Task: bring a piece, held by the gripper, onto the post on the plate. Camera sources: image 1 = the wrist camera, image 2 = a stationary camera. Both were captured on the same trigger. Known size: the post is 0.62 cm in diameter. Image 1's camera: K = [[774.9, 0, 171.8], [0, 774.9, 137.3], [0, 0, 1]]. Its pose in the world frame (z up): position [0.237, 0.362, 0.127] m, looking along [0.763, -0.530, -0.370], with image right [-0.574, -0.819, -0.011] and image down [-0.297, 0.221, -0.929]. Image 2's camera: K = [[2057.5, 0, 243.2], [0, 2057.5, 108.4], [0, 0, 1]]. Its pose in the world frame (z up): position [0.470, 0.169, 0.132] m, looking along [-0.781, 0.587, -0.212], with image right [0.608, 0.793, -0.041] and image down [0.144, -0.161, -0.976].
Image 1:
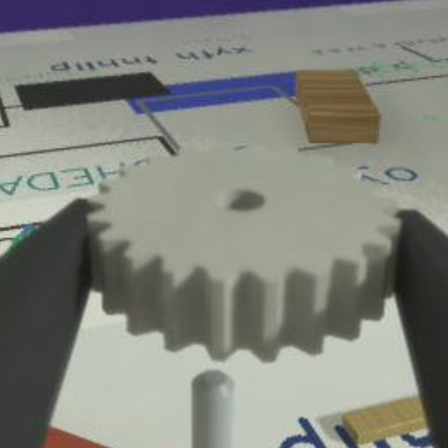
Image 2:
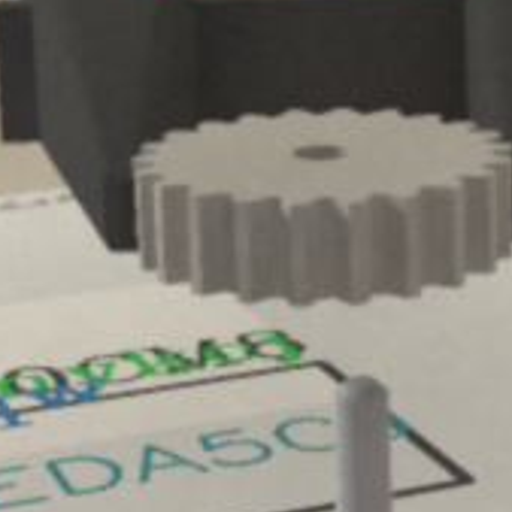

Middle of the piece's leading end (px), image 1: (239, 269)
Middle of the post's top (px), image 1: (213, 377)
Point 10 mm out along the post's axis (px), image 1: (213, 317)
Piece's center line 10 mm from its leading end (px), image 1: (241, 202)
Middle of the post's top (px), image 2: (360, 381)
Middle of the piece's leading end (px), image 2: (325, 246)
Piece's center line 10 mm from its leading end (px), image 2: (322, 156)
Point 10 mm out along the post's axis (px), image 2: (358, 294)
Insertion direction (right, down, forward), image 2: [0.04, 0.98, 0.21]
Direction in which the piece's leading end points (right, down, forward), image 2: [0.04, 0.97, 0.22]
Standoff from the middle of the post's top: 16.2 mm
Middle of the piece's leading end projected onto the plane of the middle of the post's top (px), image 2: (330, 390)
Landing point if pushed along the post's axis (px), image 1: (237, 367)
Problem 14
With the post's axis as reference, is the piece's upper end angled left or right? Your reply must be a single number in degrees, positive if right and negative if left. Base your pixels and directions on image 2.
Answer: 0.2
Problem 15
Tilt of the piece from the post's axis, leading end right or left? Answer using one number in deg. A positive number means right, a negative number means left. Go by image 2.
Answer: -0.2
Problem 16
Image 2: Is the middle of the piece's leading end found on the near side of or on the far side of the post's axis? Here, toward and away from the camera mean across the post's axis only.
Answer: Near side
